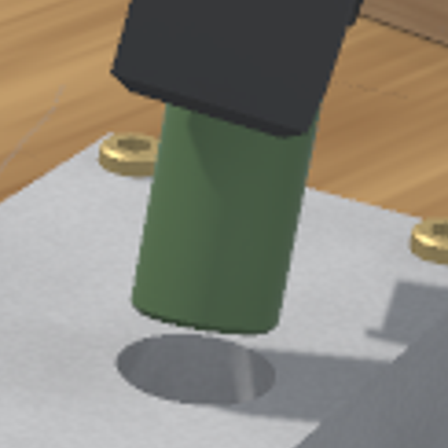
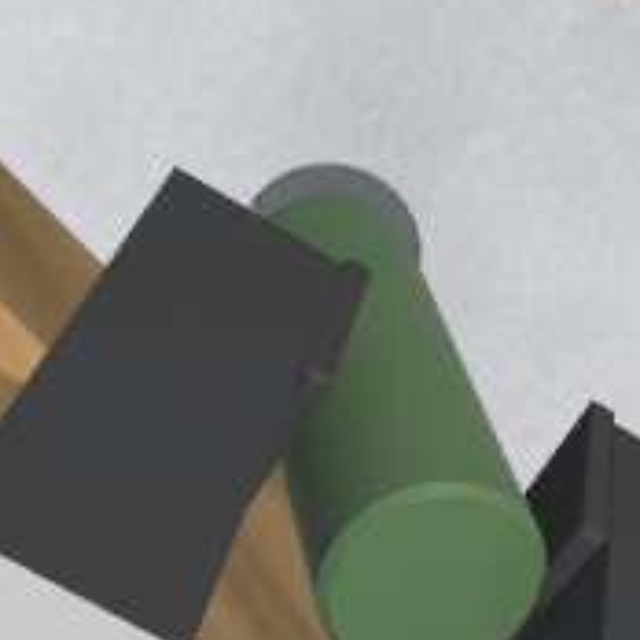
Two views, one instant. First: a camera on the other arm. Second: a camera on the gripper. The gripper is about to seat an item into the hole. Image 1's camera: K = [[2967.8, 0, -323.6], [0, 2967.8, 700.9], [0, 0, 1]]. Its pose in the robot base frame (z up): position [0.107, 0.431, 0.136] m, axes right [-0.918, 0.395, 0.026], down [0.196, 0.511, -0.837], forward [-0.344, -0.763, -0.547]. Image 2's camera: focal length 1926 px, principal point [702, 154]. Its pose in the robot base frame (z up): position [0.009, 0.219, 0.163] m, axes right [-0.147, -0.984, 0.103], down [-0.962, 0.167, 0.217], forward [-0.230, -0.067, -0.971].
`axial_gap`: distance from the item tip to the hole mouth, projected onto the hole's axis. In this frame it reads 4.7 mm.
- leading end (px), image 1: [202, 319]
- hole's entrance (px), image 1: [195, 369]
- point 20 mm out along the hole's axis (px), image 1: [225, 152]
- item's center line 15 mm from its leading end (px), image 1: [235, 144]
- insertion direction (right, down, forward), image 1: [-0.03, 0.84, 0.55]
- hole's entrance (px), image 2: [329, 252]
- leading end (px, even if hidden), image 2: [324, 269]
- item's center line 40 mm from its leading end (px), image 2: [430, 574]
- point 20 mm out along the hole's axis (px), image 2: [302, 333]
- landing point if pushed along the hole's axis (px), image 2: [329, 252]
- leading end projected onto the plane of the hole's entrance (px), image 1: [196, 368]
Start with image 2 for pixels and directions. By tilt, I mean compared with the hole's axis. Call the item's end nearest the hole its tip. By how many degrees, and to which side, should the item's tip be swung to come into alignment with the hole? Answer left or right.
15.2 degrees, right
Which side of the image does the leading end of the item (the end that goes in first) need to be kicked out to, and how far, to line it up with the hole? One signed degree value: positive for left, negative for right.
-15.2°
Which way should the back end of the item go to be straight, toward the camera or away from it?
Toward the camera, by 5.1°.
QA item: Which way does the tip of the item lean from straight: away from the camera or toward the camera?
The tip leans 5.1° toward the camera.
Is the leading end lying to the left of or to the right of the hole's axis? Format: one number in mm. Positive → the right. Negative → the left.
0.1
